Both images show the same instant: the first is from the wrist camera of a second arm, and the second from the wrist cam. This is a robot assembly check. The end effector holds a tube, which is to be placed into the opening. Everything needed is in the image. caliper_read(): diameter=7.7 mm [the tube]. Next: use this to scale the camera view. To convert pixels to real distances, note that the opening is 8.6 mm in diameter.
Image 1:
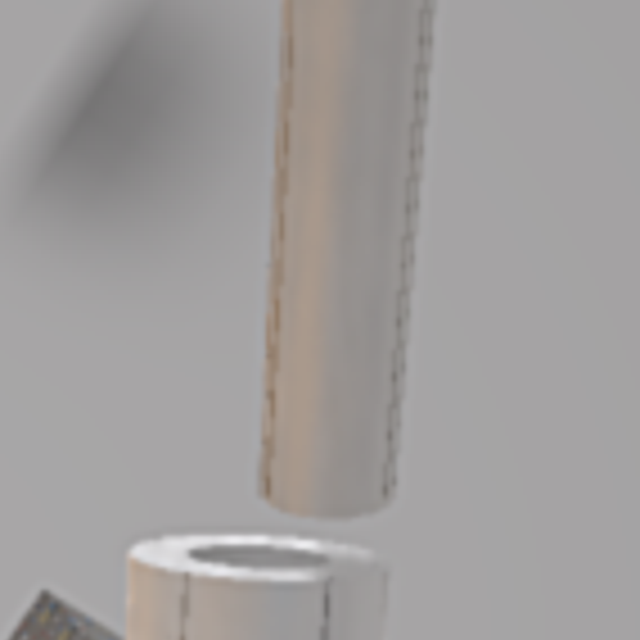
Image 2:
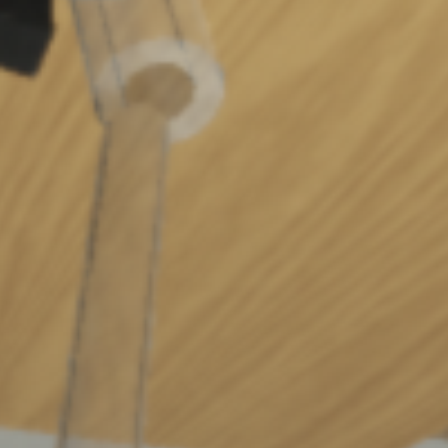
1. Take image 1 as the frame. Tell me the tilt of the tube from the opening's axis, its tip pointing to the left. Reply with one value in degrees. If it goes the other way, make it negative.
-1
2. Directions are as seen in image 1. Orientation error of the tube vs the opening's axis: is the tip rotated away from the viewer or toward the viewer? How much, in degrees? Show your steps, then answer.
If it were straight, the tube would be seen about 82° from end-on
It's seen about 67° from end-on
Its tail end leans 82 - 67 = 15° toward the viewer, so its tip points away from the viewer
Answer: 15 deg away
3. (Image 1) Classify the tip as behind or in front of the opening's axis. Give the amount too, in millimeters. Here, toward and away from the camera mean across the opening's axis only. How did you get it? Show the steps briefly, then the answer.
Image 1: tip at (326, 492), opening at (258, 556)
Image 2: tip at (136, 133), opening at (159, 93)
Let g be the gap along the axis, d the offset away from image 1's camera, and s the offset to the right in image 1
s ≈ 3.6 mm
In image 1 it looks 3.9 mm out along the axis: 0.99 g + 0.17 d = 3.9
In image 2 it looks -3.7 mm across the axis (right is positive): 0.66 d - 0.75 s = -3.7
Solving: g = 4.2 mm, d = -1.5 mm
Answer: 1.5 mm in front
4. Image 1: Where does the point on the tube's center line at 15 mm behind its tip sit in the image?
(342, 240)
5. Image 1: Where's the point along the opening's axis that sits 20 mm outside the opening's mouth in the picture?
(280, 213)
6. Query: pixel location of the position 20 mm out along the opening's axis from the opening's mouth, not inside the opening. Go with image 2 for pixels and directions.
(189, 204)
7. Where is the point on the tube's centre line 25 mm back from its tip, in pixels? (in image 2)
(122, 248)
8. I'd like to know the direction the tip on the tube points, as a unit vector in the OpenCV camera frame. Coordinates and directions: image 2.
[0.02, -0.49, 0.87]
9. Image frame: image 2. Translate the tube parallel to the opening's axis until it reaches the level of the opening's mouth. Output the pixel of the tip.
(130, 110)
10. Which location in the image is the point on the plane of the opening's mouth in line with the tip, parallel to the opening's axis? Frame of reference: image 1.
(320, 563)
